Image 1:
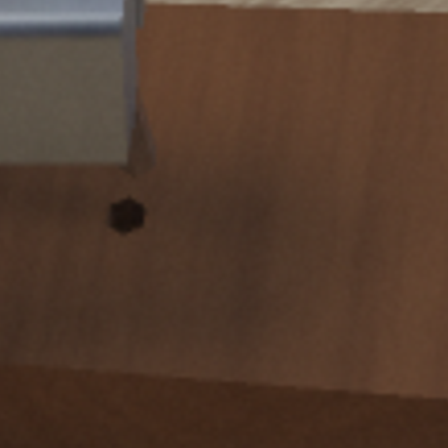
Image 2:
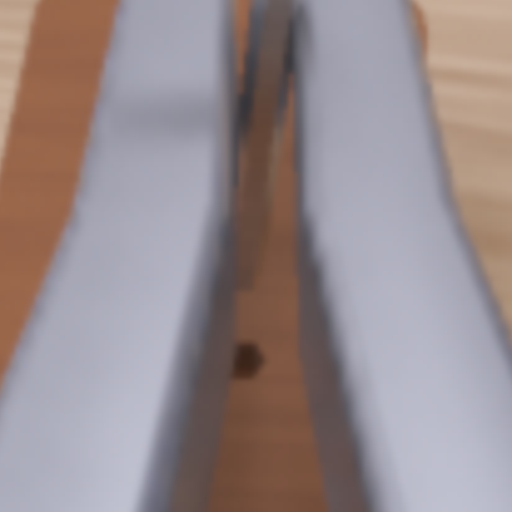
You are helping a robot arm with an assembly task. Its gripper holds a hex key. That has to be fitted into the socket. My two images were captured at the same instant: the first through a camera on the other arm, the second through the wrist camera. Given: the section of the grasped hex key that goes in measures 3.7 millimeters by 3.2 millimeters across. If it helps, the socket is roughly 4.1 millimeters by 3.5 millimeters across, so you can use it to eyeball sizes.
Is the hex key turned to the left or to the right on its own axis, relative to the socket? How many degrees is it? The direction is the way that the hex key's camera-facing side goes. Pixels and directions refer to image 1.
Unclear from this view: somewhere between 20° left and 7° right. I'd look again from closer, or from another side.

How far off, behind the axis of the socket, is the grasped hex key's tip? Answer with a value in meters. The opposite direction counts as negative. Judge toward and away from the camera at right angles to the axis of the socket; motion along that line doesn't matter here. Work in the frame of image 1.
-0.0007

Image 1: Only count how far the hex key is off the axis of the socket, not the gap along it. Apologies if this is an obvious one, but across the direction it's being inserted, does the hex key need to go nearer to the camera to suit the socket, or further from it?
further

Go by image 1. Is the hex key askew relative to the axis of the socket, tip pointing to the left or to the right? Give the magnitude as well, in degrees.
Hard to tell from this view: somewhere between 26° left and 13° right. I'd look again from closer, or from another side.

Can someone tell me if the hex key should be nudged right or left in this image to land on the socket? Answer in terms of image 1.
It should be nudged left.

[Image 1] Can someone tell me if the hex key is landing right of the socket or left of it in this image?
It's landing right of it.

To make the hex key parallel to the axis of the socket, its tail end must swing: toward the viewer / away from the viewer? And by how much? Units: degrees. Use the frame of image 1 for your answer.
Can't tell exactly from this view: probably between 5° toward and 39° away. I'd look again from closer, or from another side.
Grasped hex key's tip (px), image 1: (138, 160)
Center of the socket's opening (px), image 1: (125, 216)
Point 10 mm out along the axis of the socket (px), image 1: (110, 153)
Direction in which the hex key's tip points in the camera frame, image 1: [0.18, 0.34, 0.92]
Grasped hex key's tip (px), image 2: (241, 275)
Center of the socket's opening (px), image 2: (242, 360)
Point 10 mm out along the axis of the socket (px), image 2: (240, 292)
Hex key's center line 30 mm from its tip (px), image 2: (271, 38)
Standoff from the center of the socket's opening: 0.0090 m
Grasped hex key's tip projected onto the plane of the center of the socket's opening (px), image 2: (243, 335)
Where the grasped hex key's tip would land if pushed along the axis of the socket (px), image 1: (150, 216)

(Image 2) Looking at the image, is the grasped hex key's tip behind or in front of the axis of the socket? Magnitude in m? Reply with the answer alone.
Behind, 0.0023 m

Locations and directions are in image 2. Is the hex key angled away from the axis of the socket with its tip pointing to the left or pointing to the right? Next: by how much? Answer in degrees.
Left, 5°

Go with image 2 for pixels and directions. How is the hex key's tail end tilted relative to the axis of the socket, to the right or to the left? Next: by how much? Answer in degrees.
Right, 5°
